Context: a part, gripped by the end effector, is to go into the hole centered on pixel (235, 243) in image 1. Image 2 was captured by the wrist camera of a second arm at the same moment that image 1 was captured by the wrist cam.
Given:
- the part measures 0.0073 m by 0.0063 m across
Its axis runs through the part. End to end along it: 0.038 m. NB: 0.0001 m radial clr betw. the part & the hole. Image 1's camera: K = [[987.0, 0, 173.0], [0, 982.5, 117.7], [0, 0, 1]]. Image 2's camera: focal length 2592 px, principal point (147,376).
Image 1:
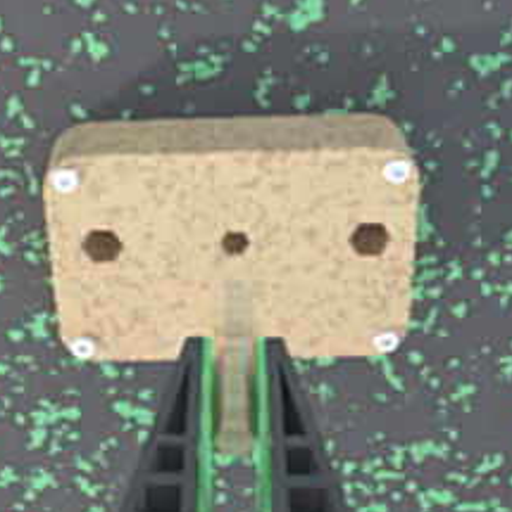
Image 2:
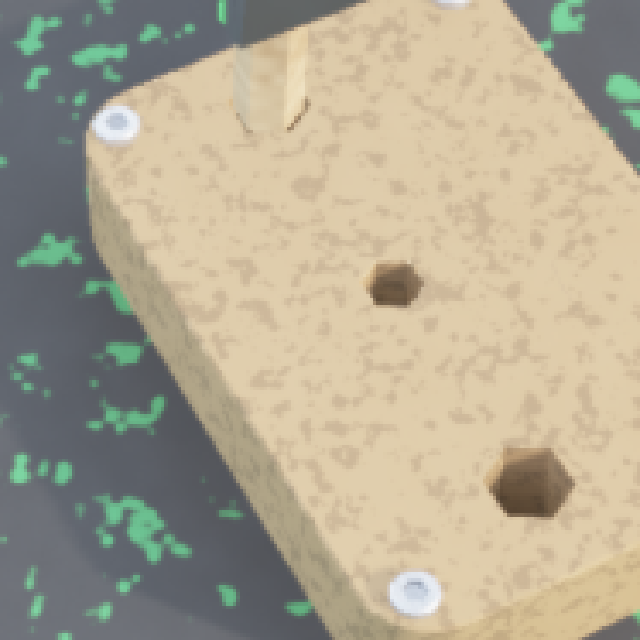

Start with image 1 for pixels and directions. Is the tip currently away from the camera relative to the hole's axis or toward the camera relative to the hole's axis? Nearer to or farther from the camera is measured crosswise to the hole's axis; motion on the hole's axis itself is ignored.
Toward
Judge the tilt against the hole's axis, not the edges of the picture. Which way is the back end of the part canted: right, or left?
It's canted left.
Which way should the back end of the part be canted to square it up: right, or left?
It should be canted right.
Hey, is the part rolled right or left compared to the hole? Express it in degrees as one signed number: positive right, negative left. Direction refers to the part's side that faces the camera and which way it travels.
1
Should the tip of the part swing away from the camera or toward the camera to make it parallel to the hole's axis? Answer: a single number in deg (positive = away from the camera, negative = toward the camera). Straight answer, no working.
1
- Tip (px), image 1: (234,292)
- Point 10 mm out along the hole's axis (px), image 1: (237,267)
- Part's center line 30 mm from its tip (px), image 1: (234,407)
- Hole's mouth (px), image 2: (392,283)
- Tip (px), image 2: (267,109)
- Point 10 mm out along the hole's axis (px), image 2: (396,232)
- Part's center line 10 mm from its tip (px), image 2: (270,46)
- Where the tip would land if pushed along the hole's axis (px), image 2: (266,350)
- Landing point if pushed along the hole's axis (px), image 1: (227,177)
